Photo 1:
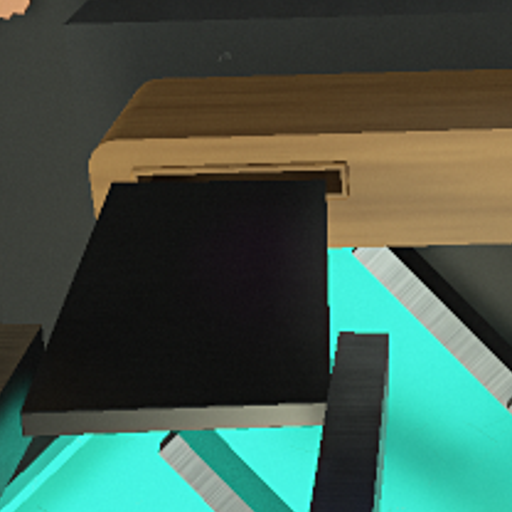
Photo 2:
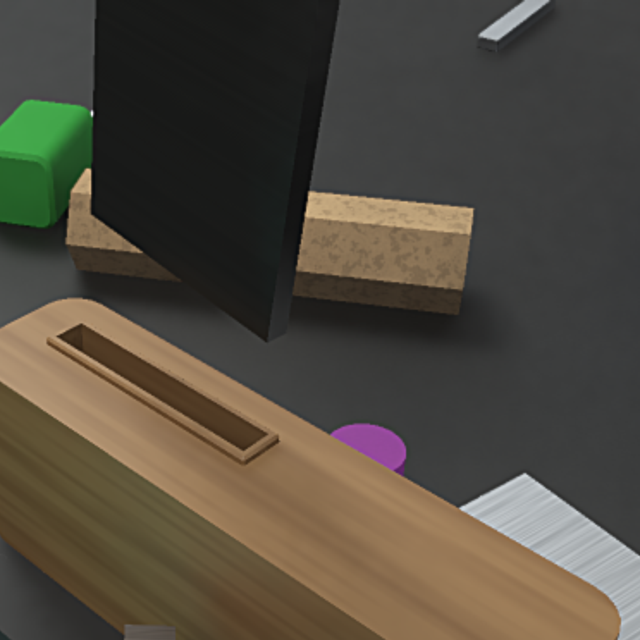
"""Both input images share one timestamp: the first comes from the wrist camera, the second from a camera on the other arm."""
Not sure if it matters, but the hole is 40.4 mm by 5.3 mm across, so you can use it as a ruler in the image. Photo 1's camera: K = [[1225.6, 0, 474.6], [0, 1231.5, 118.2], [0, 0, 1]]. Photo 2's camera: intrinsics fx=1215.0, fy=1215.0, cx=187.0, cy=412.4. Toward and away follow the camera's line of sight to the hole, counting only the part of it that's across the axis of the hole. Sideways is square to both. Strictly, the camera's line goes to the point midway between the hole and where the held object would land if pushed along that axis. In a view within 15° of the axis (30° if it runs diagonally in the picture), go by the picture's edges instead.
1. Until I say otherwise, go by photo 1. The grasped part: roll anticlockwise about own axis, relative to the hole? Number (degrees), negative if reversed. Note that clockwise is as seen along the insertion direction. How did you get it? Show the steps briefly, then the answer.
Across its leading end, its midline runs from [112, 191] to [326, 188]
Matched to the hole, that would run from [113, 197] to [326, 182]
So it's rolled about 4° clockwise
Answer: -4
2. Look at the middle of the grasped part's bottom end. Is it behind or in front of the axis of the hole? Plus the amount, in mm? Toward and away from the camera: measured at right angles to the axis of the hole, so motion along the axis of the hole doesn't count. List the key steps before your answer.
Photo 1: leading end at [220, 189], hole at [240, 184]
Photo 2: leading end at [183, 271], hole at [156, 382]
Let g be the gap along the axis, d the offset away from photo 1's camera, and s the offset to the right in photo 1
s ≈ -3.1 mm
In photo 1 it looks 2.1 mm out along the axis: 0.43 g + 0.9 d + 0.01 s = 2.1
In photo 2 it looks 15.9 mm out along the axis: 0.8 g - 0.18 d - 0.57 s = 15.9
Solving: g = 16.4 mm, d = -5.5 mm
Answer: 5.5 mm in front
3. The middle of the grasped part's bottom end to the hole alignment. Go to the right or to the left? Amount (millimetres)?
3.1 mm right
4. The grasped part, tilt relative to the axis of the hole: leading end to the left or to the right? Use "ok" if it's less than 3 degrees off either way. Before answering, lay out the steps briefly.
Leading end at [220, 189]
50 mm back along its center line: [196, 323]
If it were straight, that would be at [160, 329]
The difference has a component of 30.6 px to the right
At about 6.93 px/mm, that's 30.6 / 6.93 = 4.4 mm
Its back end leans asin(4.4 / 50) = 5° that way, so its leading end points to the left
Answer: left
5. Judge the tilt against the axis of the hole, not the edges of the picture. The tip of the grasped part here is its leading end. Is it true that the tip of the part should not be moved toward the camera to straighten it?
No
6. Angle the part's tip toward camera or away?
toward
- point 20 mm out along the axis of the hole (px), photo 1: [222, 229]
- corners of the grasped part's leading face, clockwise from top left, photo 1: [111, 181], [326, 179], [326, 197], [113, 200]
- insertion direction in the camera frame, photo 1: [-0.02, -0.35, 0.94]
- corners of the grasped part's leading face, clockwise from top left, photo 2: [90, 215], [109, 207], [286, 334], [266, 344]
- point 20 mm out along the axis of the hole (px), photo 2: [152, 267]
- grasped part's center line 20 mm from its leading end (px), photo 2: [193, 148]
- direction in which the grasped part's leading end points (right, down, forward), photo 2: [-0.07, 0.74, 0.66]
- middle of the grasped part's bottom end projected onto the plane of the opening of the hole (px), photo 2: [184, 364]
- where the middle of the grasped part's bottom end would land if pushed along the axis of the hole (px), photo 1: [235, 155]
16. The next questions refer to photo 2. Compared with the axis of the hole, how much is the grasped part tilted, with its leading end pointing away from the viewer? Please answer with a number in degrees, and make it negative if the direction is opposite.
4
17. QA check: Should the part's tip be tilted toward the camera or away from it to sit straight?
The tip should be tilted 4° toward the camera.
